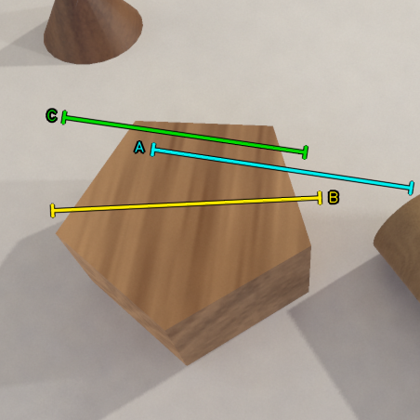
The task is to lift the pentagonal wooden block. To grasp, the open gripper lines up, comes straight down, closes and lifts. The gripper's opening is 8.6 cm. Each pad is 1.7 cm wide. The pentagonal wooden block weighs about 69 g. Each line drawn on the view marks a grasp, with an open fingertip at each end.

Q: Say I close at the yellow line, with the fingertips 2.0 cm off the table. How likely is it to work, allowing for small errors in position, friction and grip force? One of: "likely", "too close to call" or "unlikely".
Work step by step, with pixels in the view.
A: Open fingertips: (52, 210) and (319, 197)
Way in: clear.
The fingers overlap it by 1.3 cm from their tips.
Width at the pads: 6.6 cm
Once gripped, the pads press on it about 20° from head-on.
Weight: about 69 g
Center of mass: (197, 231), 0.8 cm horizontally from the middle of where it's gripped
The pads can hold that.
Answer: likely
